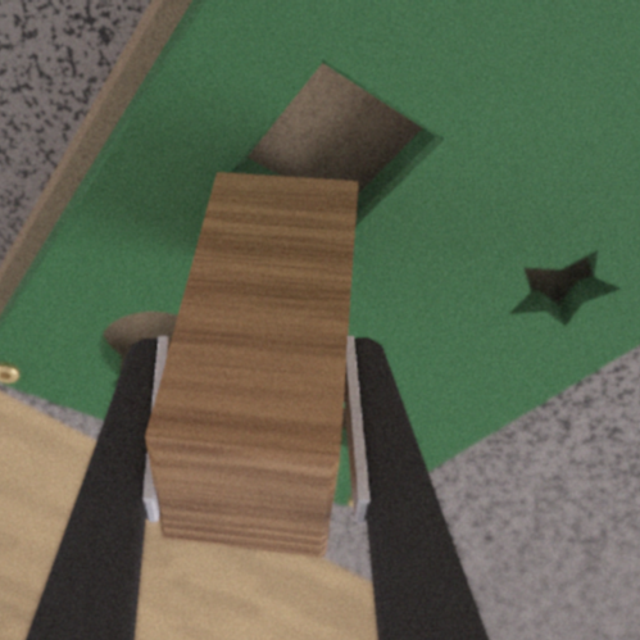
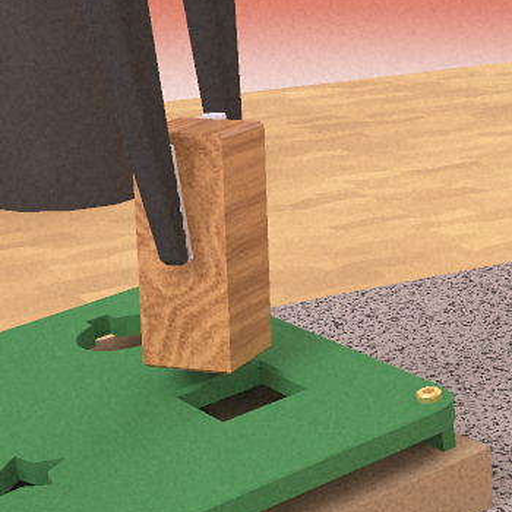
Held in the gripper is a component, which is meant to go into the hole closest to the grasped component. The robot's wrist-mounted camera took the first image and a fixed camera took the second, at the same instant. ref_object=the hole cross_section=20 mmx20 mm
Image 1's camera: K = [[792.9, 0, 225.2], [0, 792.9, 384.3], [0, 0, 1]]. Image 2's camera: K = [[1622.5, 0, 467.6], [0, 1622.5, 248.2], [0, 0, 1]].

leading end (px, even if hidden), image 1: (285, 230)
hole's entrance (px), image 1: (334, 156)
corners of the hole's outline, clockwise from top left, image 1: (322, 66), (436, 139), (344, 231), (237, 173)
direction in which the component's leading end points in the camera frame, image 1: [0.15, -0.74, 0.65]
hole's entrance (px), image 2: (242, 390)
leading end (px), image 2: (208, 357)
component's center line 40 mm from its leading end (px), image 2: (200, 168)
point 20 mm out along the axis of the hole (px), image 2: (226, 298)
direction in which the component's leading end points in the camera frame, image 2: [0.00, 0.97, 0.23]
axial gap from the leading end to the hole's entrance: 4.0 mm
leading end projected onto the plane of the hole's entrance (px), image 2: (211, 375)
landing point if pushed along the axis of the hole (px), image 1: (284, 213)
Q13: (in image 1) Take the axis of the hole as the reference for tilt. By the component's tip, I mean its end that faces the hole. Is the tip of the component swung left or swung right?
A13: It's swung right.
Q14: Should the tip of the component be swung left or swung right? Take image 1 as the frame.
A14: It should be swung left.
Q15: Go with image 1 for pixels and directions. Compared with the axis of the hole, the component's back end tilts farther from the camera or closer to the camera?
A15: closer
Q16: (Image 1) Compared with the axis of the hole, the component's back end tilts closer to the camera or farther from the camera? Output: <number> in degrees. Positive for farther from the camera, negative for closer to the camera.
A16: -5
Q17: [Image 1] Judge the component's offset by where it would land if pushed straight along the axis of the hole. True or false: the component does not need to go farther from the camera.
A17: True
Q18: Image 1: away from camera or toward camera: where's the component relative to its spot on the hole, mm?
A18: away from camera, 9.4 mm
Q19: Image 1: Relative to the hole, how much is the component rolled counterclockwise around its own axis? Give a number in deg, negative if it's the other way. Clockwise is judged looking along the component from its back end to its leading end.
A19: +34
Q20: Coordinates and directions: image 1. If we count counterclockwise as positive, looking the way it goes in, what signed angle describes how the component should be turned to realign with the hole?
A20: -34°
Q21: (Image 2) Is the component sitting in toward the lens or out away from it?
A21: out
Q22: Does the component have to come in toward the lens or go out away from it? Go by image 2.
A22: in
